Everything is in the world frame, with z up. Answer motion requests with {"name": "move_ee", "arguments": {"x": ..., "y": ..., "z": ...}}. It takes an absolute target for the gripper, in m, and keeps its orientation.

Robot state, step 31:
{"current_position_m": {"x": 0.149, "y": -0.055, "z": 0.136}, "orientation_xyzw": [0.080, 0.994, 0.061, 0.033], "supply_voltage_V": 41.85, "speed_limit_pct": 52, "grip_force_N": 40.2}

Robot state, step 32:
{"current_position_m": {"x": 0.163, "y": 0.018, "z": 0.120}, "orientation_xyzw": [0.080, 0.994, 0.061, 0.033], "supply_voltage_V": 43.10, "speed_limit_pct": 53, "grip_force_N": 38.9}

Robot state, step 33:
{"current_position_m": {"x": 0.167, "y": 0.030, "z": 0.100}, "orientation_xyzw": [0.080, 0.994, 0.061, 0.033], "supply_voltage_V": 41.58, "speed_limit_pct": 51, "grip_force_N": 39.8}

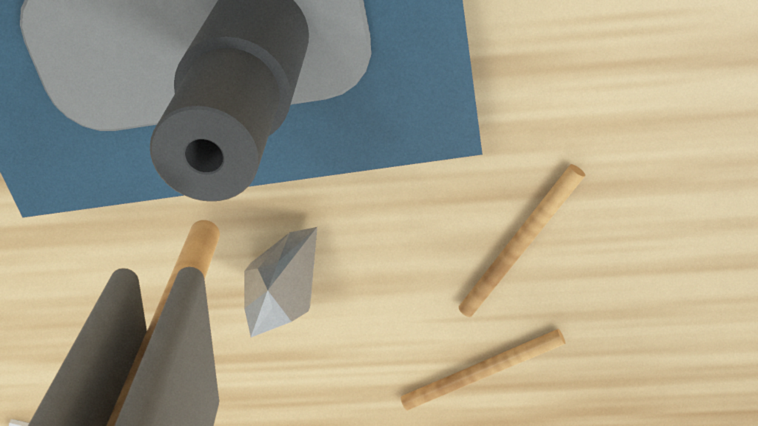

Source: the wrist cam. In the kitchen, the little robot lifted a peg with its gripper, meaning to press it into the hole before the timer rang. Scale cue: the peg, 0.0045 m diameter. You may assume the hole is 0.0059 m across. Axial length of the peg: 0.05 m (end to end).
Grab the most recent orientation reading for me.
[0.080, 0.994, 0.061, 0.033]
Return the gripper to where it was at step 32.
{"name": "move_ee", "arguments": {"x": 0.163, "y": 0.018, "z": 0.120}}
